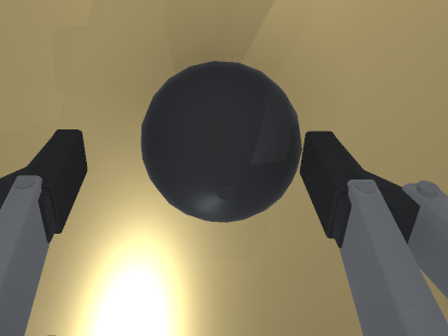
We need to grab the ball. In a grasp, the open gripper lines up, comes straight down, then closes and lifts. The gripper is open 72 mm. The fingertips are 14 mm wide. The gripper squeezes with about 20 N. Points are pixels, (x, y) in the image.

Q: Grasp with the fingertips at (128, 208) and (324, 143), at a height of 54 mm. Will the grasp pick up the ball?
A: No
